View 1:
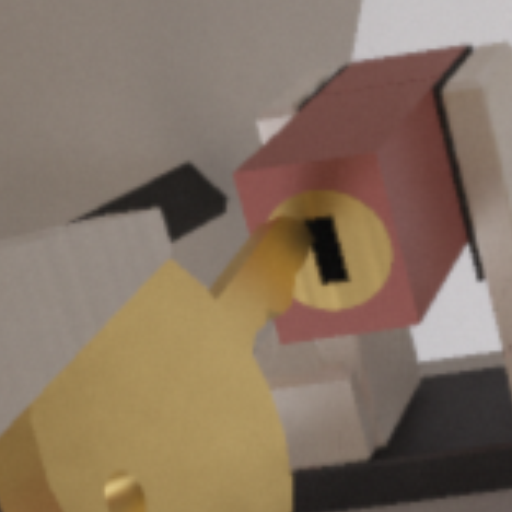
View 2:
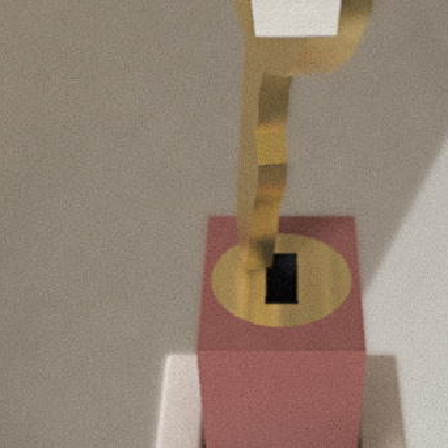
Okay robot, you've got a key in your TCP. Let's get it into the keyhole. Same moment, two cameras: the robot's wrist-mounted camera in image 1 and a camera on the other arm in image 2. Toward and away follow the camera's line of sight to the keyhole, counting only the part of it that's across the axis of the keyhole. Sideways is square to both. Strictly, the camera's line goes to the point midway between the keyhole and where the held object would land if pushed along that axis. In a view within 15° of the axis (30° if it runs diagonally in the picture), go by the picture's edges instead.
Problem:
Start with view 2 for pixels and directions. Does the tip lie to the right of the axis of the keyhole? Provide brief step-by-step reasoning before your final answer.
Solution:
Tip at [255, 261], keyhole at [281, 278]
Gap along the axis ≈ 0.3 mm
Pushed straight in, it lands at [255, 263]
Its miss has a component of 25.7 px left
Scale that way ≈ 11.07 px/mm
Offset = 25.7 / 11.07 = 2.3 mm
=> No
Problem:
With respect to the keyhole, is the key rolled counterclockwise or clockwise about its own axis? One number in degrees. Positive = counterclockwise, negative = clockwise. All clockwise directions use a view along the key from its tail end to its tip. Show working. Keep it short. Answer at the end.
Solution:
Across its tip, its midline runs from [242, 262] to [268, 259]
Matched to the keyhole, that would run from [242, 260] to [268, 262]
So it's rolled about 16° counterclockwise
=> 16
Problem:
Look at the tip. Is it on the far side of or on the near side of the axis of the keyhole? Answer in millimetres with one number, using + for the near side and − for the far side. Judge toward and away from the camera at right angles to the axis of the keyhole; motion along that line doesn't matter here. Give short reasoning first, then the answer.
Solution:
View 2: tip at [255, 261], keyhole at [281, 278]
View 1: tip at [297, 235], keyhole at [327, 250]
Let g be the gap along the axis, d the offset away from view 2's camera, and s the offset to the right in view 2
s ≈ -2.3 mm
In view 2 it looks 1.5 mm out along the axis: 0.76 g + 0.65 d + 0.01 s = 1.5
In view 1 it looks 0.5 mm out along the axis: 0.53 g - 0.55 d - 0.64 s = 0.5
Solving: g = 0.3 mm, d = 2.0 mm
=> -2.0
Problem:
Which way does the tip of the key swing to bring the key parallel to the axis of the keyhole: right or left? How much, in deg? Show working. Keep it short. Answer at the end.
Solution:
Tip at [255, 261]
20 mm back along its center line: [271, 54]
If it were straight, that would be at [250, 53]
The difference has a component of 21.7 px right
At about 13.37 px/mm, that's 21.7 / 13.37 = 1.6 mm
Its tail end leans asin(1.6 / 20) = 5° that way, so its tip points left
=> 5 deg right
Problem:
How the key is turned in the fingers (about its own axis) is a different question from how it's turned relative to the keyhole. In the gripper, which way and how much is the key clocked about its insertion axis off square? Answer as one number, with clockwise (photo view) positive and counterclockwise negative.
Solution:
-16°
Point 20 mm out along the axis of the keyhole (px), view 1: [241, 358]
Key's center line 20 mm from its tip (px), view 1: [224, 338]
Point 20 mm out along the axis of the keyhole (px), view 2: [281, 71]
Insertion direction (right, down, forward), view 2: [0.00, 0.67, 0.74]
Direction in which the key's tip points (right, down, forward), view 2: [-0.08, 0.67, 0.74]
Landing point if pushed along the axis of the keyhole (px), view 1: [298, 234]
